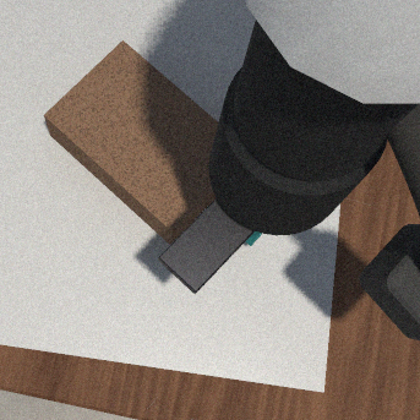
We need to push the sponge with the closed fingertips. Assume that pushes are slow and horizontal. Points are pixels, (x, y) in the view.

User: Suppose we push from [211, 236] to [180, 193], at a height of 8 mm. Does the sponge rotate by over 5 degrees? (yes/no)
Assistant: no
